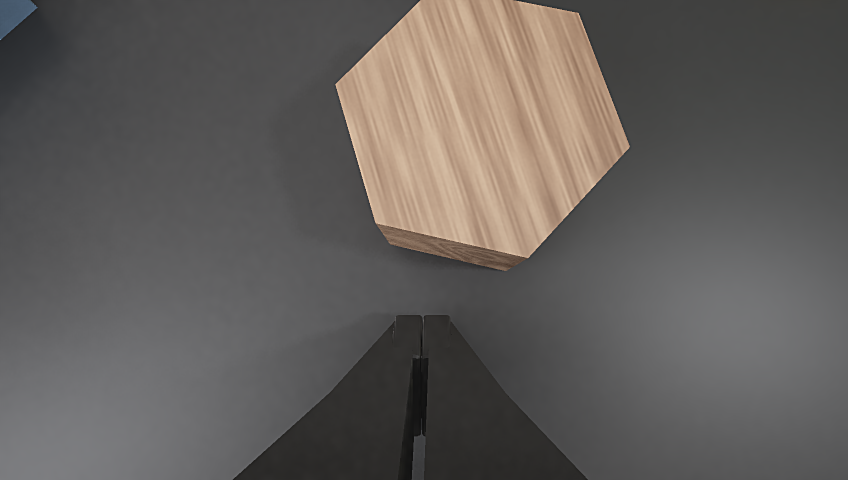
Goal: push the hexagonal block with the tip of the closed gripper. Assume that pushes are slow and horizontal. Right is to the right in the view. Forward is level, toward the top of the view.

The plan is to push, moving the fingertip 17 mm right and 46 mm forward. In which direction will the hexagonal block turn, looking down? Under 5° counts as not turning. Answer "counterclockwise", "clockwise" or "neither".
counterclockwise
